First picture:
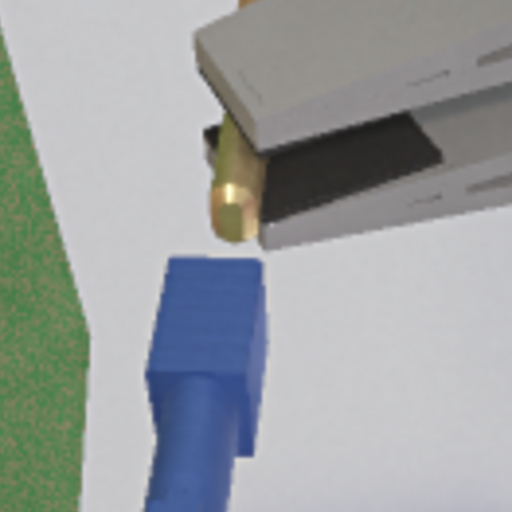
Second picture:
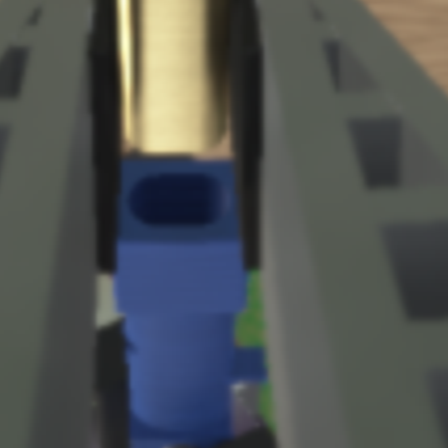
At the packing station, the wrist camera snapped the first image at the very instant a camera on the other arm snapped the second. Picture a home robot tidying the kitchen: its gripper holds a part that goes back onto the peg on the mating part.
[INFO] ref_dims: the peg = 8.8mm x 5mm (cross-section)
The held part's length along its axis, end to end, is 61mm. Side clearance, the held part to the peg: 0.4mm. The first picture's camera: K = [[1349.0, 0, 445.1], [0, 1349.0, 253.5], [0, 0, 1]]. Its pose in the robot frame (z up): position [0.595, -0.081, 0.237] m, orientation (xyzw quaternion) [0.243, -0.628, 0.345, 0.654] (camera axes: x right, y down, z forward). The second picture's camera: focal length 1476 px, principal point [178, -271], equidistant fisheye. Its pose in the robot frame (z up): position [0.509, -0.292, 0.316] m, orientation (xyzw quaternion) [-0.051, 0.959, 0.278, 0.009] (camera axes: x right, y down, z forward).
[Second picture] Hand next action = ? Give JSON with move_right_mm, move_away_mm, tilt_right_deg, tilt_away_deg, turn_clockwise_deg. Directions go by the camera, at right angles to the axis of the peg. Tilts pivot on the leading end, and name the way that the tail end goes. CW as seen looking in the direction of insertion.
{"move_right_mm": -0.2, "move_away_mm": 0.0, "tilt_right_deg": 0, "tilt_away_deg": 0, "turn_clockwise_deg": 0}
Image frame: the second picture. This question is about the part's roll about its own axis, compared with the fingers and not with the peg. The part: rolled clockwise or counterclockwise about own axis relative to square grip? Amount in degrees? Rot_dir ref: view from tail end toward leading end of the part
27° counterclockwise
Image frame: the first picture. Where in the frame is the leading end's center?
[220, 299]
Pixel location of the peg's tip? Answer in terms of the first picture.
[232, 223]
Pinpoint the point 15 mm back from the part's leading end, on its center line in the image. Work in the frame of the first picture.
[201, 418]
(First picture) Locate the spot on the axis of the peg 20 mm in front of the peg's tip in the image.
[209, 369]
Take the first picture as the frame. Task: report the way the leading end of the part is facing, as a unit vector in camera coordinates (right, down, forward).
[0.00, -0.72, 0.69]
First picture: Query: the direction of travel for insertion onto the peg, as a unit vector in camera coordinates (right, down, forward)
[0.00, -0.72, 0.69]
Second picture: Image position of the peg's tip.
[176, 136]
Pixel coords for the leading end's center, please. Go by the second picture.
[179, 199]
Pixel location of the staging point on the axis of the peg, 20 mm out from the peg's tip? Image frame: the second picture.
[177, 247]
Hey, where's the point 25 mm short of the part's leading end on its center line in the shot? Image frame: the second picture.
[180, 318]
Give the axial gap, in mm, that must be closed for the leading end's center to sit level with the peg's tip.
10.8 mm
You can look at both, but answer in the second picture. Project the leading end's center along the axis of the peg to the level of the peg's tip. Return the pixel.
[178, 136]
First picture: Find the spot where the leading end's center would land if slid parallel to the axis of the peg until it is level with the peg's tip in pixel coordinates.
[232, 224]
